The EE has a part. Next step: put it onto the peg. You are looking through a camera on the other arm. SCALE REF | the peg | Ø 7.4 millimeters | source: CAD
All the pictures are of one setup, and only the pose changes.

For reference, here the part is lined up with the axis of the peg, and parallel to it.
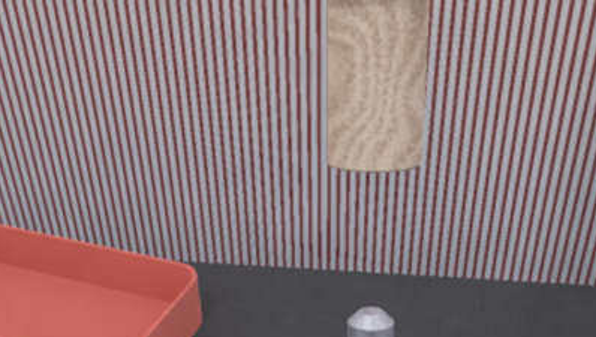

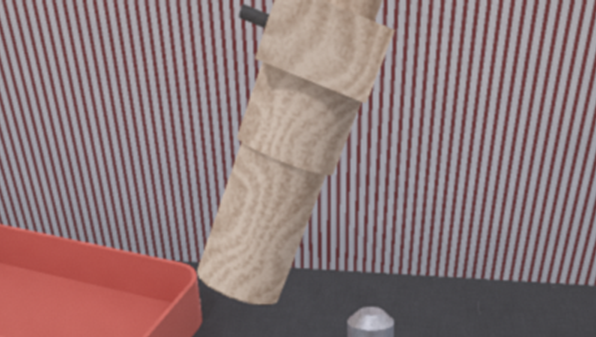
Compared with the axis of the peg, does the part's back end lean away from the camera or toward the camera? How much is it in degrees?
away, 2°
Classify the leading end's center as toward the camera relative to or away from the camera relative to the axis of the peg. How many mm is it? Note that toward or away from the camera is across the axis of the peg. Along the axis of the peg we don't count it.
away, 4.1 mm
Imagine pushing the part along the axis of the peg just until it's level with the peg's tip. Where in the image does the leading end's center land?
(238, 304)
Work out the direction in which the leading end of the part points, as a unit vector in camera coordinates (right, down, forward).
[-0.35, 0.87, 0.35]

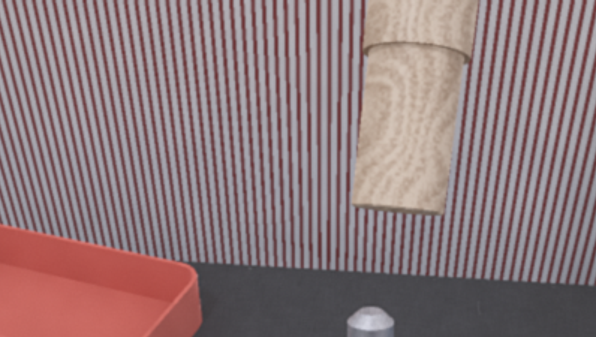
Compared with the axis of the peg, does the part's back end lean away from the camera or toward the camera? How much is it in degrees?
away, 16°
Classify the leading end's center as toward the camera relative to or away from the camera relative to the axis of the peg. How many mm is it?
toward, 0.4 mm
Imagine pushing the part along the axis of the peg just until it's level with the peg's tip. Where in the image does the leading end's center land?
(393, 312)
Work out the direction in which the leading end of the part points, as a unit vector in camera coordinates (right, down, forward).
[-0.11, 0.98, 0.14]

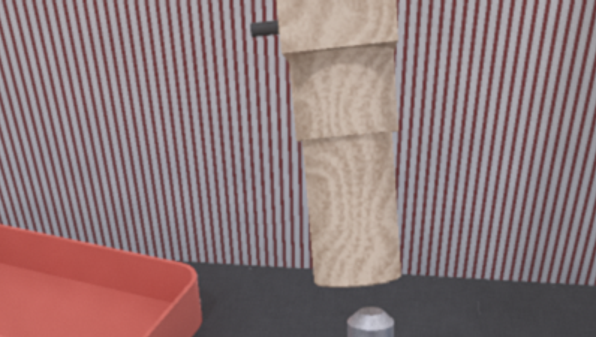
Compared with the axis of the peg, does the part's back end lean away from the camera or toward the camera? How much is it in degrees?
away, 9°
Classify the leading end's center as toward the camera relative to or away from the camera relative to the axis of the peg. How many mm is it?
away, 3.0 mm
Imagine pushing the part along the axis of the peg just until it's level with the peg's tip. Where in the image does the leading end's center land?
(357, 304)
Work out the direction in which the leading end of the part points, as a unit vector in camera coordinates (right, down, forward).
[0.09, 0.97, 0.24]

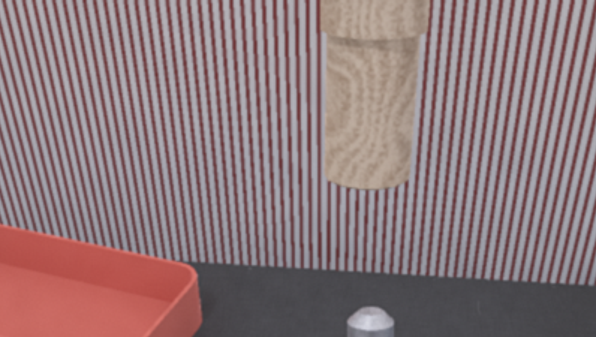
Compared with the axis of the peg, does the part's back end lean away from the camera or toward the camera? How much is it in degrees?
toward, 9°
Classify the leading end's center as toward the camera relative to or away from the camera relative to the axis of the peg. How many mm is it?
away, 11.1 mm
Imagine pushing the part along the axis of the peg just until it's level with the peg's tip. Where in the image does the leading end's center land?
(364, 288)
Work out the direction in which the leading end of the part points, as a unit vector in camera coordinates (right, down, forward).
[0.00, 0.84, 0.54]

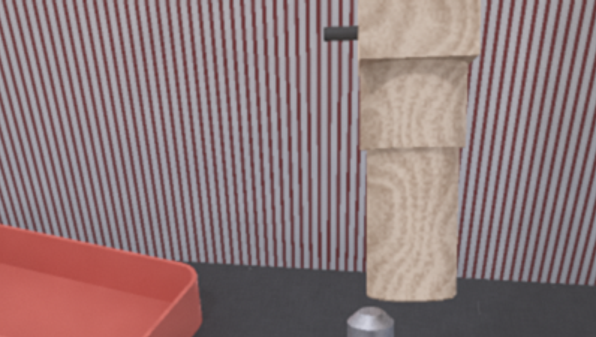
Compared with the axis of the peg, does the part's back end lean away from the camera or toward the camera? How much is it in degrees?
away, 11°
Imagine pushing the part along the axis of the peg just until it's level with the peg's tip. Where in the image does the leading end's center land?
(410, 311)
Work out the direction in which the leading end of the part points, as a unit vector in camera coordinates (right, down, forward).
[0.02, 0.97, 0.22]

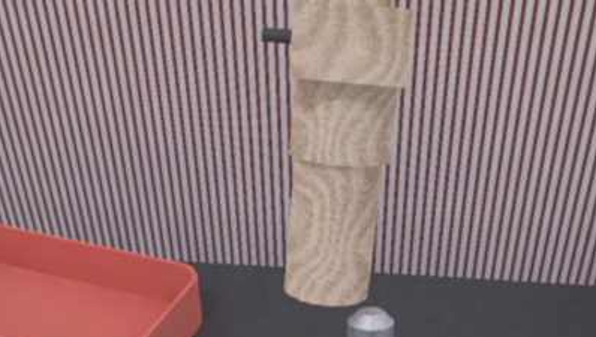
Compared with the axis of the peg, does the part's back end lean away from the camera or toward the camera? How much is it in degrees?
away, 1°
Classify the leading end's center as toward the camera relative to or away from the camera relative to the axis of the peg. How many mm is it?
away, 6.6 mm
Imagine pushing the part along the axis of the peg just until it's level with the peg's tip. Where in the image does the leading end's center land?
(325, 297)
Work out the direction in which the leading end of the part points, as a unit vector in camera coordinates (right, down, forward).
[-0.08, 0.91, 0.40]

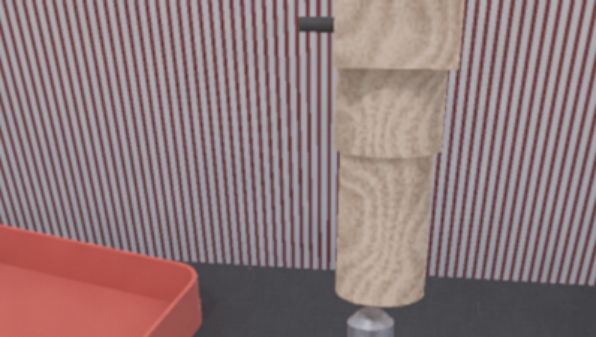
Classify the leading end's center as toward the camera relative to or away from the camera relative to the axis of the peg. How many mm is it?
away, 0.6 mm
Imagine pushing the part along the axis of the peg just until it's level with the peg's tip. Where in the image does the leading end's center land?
(378, 310)
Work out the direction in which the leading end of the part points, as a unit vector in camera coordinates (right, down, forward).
[-0.01, 0.91, 0.40]
